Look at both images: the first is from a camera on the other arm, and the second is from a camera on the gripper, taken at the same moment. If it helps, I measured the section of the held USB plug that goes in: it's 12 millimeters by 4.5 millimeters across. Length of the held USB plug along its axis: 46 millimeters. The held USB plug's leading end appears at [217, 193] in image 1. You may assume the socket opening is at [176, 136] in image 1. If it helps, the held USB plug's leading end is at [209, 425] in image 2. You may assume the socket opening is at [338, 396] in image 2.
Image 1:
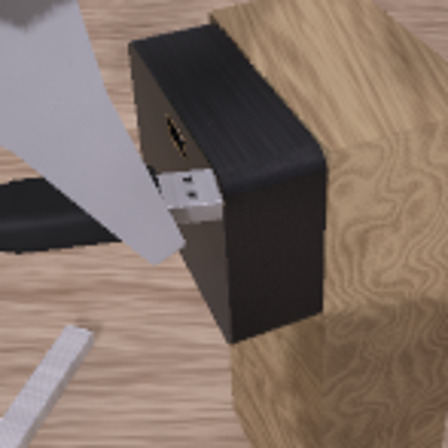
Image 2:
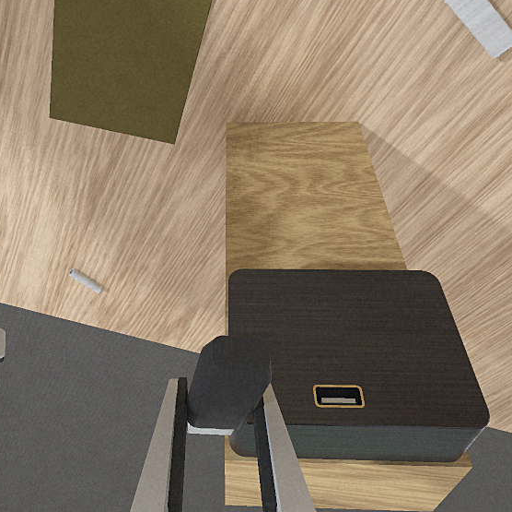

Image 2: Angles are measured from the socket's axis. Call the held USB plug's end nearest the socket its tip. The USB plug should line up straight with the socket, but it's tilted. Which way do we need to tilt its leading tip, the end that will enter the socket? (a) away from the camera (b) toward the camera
b
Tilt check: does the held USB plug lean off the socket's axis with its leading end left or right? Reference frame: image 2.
left
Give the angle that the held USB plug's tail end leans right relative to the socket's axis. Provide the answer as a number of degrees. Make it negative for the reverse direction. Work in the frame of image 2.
10
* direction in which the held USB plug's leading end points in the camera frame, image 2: [-0.13, 0.68, 0.72]
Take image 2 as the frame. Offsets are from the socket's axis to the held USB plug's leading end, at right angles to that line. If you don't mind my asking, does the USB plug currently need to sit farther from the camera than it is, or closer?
farther
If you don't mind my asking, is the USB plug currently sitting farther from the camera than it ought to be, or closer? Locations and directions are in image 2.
closer
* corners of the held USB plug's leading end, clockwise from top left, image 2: [187, 415], [230, 418], [231, 435], [187, 433]
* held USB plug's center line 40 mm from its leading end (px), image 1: [15, 216]
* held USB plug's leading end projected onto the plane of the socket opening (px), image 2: [209, 430]
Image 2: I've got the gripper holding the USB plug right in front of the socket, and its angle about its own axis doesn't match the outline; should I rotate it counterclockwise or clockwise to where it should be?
Rotate it 2° clockwise.
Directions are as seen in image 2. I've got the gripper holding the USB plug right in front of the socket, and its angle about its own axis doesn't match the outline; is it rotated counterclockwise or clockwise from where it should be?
It's rotated 2° counterclockwise from where it should be.
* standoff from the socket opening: 3 mm
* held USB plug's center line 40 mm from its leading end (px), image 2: [236, 364]
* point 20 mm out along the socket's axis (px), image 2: [349, 361]
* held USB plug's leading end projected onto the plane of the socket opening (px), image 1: [231, 189]
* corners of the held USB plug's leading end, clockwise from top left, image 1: [211, 168], [223, 201], [223, 219], [211, 185]
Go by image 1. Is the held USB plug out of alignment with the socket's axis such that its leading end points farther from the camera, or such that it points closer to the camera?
closer
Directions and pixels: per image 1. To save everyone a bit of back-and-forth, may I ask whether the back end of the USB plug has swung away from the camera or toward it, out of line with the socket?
Away
